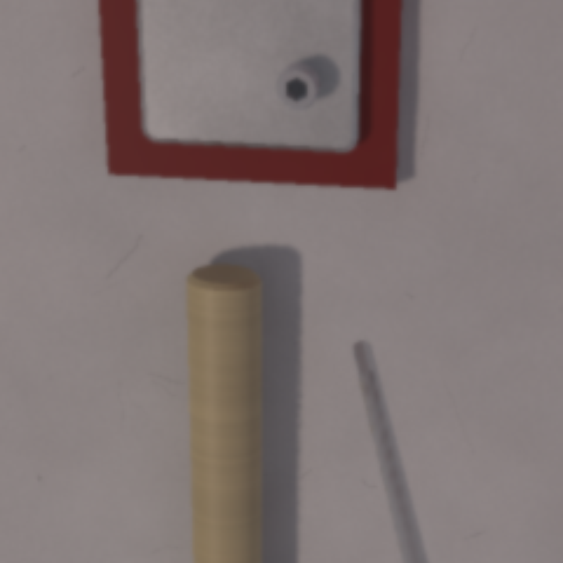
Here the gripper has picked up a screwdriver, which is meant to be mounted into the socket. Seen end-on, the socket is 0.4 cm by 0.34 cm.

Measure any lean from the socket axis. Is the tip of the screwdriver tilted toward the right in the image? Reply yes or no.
no
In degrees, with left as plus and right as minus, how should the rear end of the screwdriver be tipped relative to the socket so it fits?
+9°
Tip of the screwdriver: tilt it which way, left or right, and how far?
9° to the right
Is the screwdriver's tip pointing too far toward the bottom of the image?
No
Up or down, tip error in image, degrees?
Up 8°
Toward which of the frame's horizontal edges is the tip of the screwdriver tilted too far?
Toward the top edge
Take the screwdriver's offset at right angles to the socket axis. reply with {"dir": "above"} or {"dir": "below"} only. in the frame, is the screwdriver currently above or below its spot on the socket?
{"dir": "below"}
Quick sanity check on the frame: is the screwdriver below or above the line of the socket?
Below
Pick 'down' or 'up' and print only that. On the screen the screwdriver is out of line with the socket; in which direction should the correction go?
up
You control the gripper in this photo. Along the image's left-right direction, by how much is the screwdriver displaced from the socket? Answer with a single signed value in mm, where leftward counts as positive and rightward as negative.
-10.6 mm
